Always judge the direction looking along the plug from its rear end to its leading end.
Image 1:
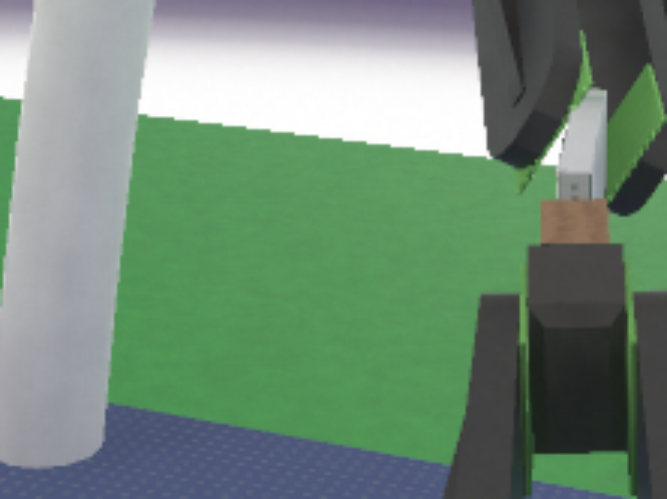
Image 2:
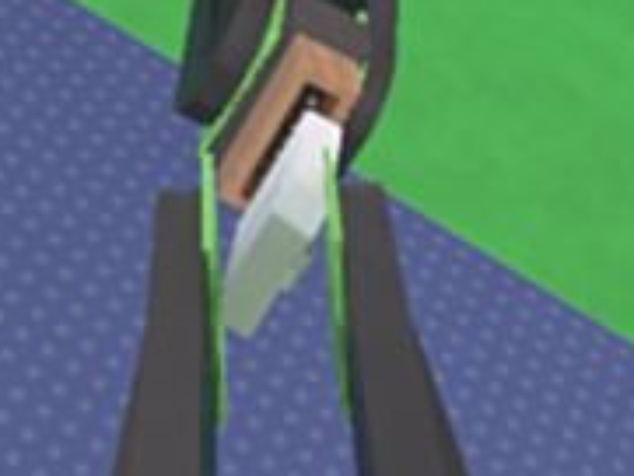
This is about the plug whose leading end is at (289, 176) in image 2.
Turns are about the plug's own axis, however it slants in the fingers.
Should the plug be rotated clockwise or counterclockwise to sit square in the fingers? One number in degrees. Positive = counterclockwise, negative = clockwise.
32
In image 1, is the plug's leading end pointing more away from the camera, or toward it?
Toward
